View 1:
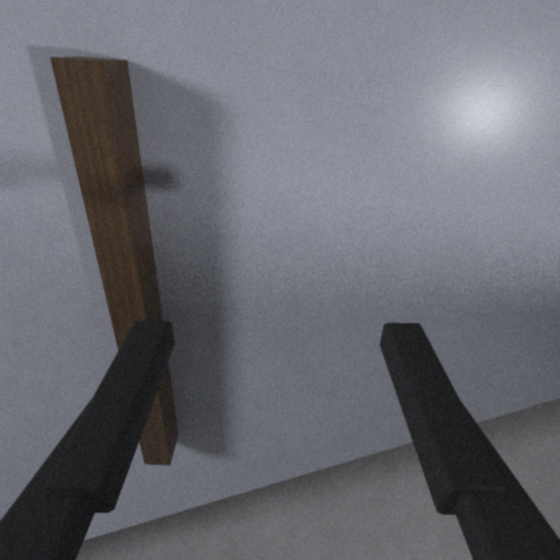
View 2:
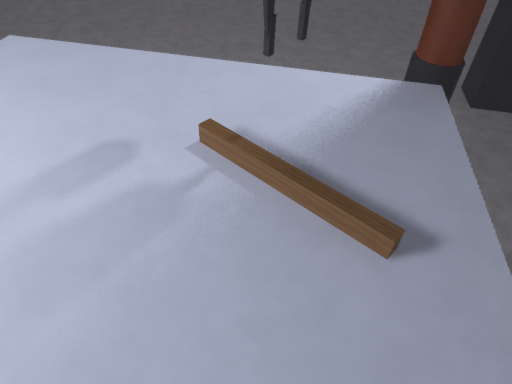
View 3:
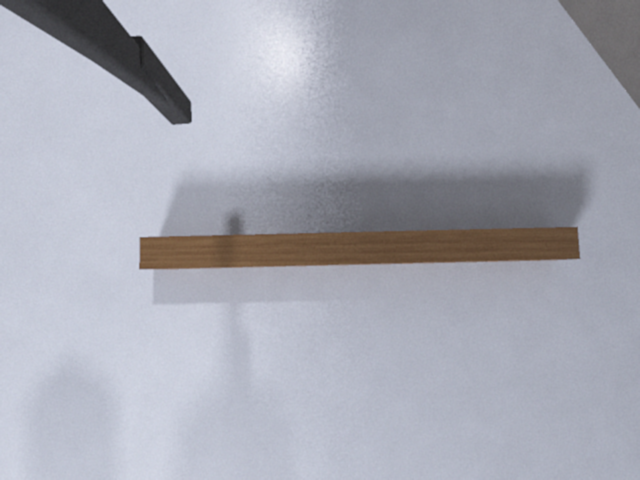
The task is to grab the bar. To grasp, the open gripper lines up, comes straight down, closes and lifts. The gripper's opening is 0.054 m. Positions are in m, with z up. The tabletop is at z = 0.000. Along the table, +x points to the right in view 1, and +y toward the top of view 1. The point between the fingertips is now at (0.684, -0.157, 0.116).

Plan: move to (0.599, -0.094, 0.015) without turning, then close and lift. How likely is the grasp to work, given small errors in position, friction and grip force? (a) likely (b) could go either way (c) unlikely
b

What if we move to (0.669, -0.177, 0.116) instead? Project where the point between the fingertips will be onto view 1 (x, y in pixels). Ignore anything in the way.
(226, 388)

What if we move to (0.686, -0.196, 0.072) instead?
(283, 339)

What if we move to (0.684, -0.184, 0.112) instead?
(277, 393)
